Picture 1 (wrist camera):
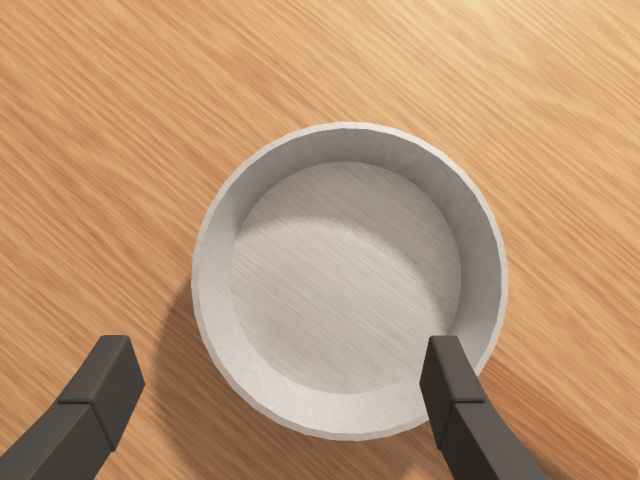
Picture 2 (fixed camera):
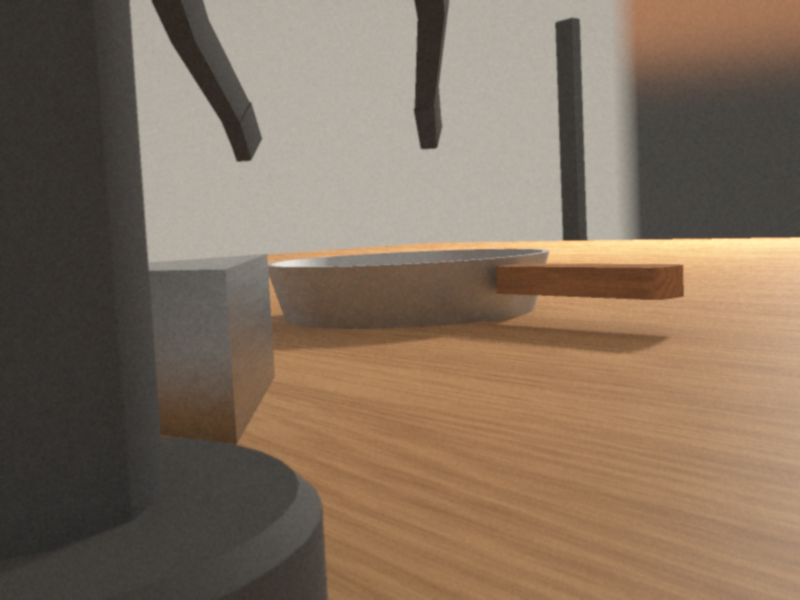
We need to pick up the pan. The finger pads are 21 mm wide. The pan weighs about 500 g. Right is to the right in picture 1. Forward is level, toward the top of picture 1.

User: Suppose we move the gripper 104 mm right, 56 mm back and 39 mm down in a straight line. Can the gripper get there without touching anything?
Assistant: Yes.
